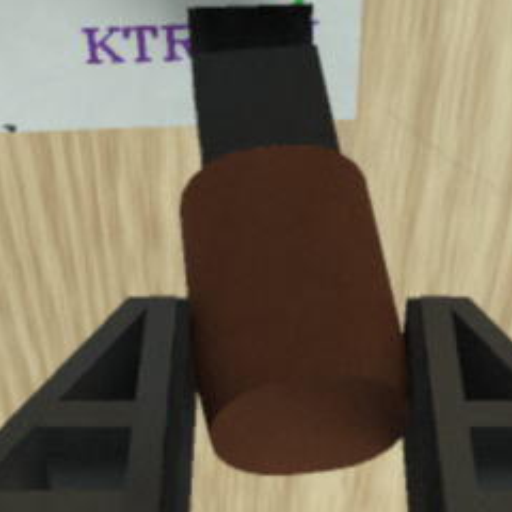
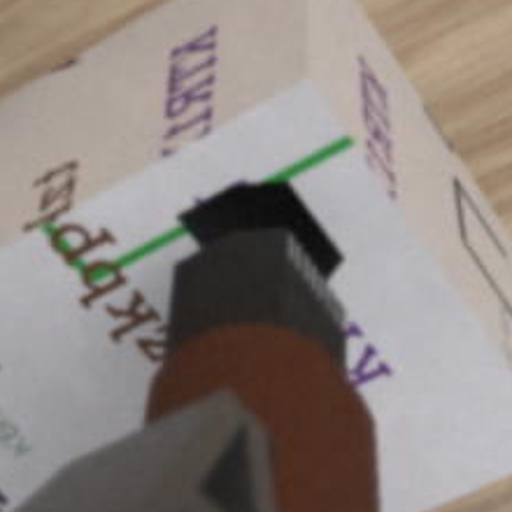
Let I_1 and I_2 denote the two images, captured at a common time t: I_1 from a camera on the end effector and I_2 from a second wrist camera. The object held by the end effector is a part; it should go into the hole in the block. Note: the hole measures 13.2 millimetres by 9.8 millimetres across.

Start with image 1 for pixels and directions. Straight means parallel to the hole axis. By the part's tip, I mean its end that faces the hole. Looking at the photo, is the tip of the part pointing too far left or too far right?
It's pointing too far left.
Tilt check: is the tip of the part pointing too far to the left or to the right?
left
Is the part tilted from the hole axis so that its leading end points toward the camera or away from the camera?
toward
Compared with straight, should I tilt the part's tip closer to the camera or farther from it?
Farther from the camera.
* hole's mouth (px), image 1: (251, 42)
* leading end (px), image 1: (254, 83)
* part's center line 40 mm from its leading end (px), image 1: (306, 401)
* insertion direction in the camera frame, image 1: [-0.06, -0.73, 0.68]
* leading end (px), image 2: (266, 293)
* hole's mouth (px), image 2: (267, 245)
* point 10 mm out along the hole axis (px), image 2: (266, 318)
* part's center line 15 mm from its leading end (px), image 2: (263, 404)
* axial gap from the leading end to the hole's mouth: 6.8 mm
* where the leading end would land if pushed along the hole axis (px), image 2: (267, 244)
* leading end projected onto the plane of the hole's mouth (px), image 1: (251, 43)
